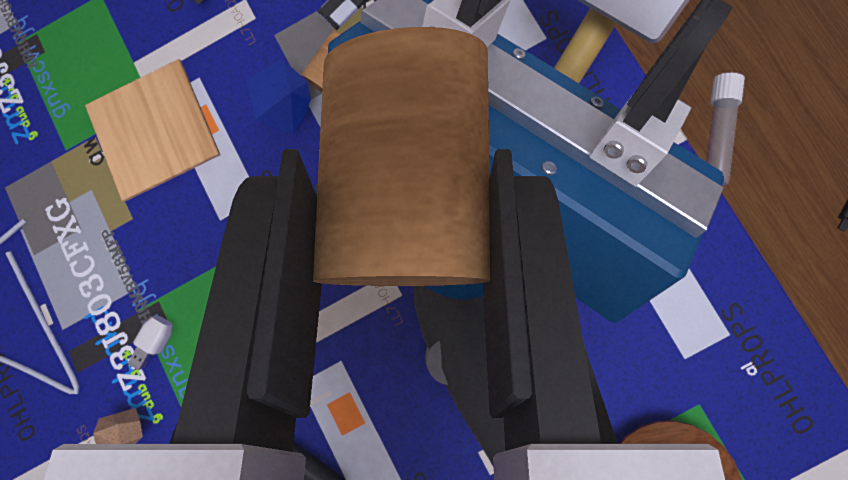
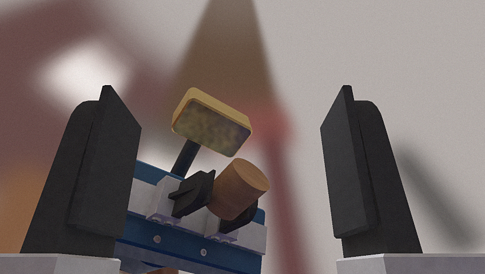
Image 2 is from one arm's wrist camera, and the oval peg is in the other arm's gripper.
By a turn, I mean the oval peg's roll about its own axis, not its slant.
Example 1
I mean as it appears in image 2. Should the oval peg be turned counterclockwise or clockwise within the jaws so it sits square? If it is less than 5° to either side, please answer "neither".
counterclockwise
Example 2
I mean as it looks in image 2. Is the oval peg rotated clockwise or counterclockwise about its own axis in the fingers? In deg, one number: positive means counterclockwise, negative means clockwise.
-19.0
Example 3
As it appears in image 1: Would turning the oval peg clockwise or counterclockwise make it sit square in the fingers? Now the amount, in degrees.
clockwise, 19.0°
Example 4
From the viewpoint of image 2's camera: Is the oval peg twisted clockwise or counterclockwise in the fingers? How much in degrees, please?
clockwise, 19.0°
